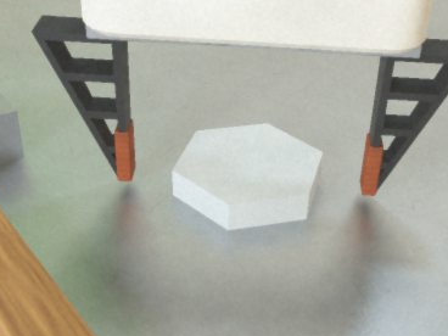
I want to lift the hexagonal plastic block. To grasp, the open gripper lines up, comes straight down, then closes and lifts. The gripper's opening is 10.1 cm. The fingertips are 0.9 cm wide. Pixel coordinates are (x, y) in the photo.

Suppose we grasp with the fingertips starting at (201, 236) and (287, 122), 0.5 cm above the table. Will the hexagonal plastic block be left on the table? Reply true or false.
false
